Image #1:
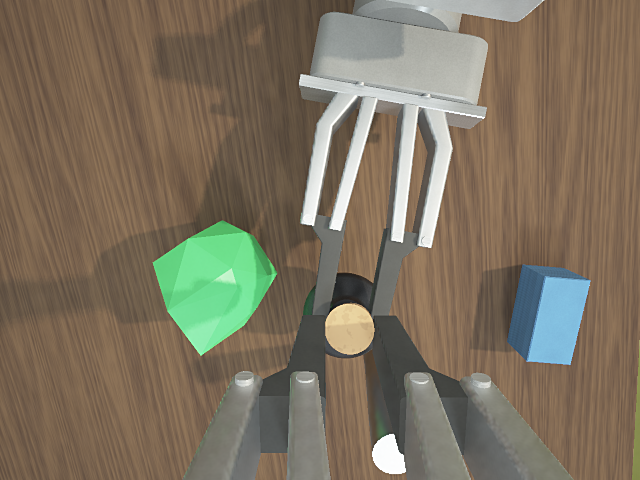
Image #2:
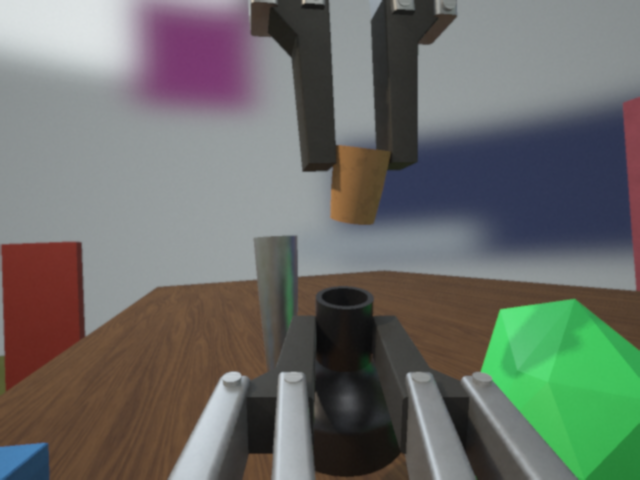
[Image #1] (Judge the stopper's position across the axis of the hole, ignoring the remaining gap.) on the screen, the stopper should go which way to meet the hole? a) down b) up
a

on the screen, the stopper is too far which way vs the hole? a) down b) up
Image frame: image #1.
b

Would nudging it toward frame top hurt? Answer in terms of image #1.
Yes

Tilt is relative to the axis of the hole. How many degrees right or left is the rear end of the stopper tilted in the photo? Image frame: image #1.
7° left.

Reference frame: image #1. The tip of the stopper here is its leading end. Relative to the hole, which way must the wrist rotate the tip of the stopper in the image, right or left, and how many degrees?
Left, 7 degrees

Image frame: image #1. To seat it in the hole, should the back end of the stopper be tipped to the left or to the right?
right
